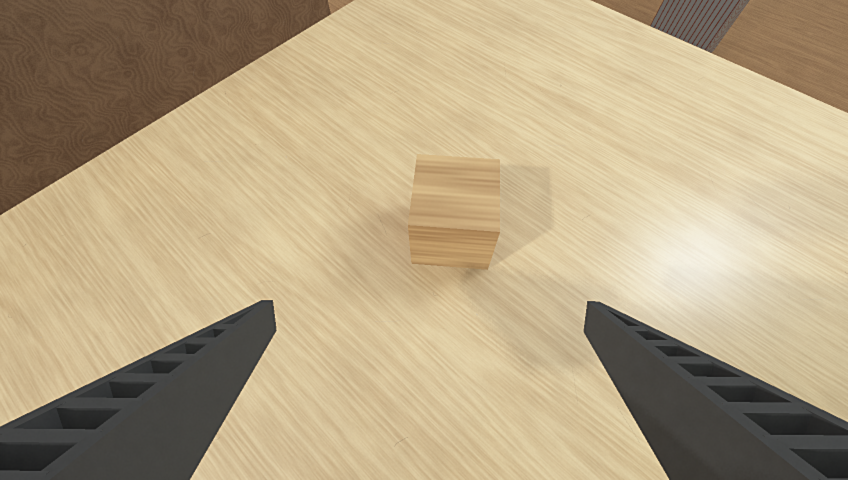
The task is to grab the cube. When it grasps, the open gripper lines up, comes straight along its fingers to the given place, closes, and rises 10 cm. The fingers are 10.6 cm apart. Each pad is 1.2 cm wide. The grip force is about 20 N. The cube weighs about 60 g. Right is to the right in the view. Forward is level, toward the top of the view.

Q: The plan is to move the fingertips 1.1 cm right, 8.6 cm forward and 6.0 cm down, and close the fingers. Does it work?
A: Yes

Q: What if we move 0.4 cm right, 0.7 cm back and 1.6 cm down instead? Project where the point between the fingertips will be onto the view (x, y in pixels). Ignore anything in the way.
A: (440, 348)

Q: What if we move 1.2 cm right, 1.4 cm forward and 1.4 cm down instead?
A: (459, 292)

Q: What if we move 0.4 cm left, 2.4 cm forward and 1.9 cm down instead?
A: (418, 274)

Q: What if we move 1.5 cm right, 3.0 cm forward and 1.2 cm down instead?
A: (466, 253)

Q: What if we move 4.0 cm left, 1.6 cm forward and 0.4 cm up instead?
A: (314, 270)

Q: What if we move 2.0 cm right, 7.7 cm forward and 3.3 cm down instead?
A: (466, 187)

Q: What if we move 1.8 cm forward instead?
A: (428, 267)
